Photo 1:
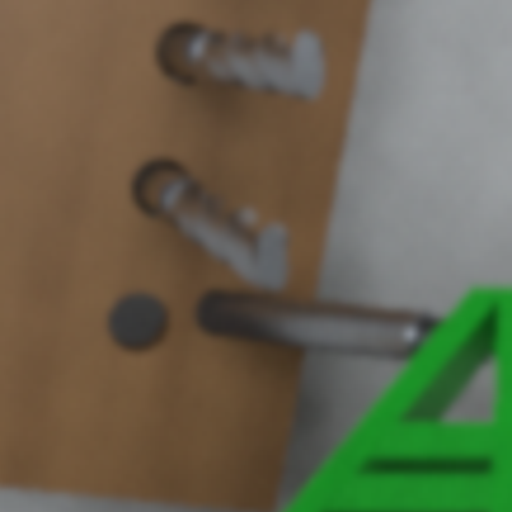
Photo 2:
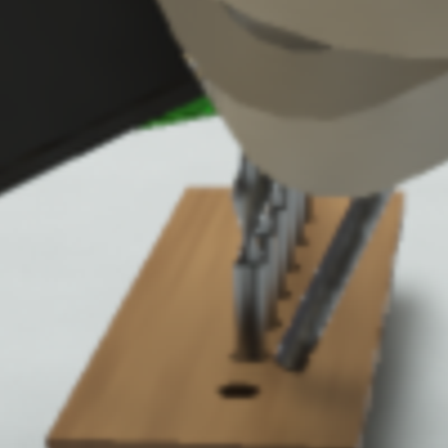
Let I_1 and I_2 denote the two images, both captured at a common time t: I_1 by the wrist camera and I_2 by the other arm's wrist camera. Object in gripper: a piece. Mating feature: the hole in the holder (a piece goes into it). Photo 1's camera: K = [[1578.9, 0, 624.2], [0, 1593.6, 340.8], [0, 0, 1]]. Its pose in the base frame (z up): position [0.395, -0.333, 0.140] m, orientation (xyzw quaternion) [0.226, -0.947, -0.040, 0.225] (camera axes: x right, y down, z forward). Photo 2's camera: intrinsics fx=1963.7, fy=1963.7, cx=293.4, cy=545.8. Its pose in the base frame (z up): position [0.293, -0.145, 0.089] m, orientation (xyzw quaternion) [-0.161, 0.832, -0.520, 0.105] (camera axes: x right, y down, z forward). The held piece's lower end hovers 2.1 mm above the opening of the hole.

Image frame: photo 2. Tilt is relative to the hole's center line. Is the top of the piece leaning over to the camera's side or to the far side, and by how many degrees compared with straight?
To the far side, 6 degrees.
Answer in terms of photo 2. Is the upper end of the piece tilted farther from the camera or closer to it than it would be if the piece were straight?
farther
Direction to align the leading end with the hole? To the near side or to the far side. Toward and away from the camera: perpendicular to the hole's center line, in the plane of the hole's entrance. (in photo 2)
near side
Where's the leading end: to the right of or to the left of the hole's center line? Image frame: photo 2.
right
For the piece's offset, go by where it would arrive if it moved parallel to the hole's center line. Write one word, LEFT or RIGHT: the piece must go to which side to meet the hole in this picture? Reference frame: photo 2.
LEFT
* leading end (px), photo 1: (211, 312)
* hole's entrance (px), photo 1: (138, 322)
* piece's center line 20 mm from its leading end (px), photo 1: (385, 332)
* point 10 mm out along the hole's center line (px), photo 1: (157, 345)
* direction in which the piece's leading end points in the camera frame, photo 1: [-0.77, -0.08, 0.63]
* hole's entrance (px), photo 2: (238, 391)
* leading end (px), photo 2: (287, 367)
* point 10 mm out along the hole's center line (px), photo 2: (236, 300)
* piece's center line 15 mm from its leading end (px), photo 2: (350, 239)
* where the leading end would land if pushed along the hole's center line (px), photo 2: (287, 386)
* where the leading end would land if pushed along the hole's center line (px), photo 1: (206, 308)
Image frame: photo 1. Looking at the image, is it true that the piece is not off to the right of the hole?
No
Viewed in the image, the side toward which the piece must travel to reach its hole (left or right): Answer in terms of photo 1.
Left
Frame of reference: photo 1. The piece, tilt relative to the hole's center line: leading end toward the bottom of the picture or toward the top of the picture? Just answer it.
down
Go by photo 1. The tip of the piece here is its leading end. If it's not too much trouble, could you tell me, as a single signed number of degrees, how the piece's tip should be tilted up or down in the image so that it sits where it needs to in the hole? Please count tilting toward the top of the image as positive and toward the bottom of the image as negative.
+2°
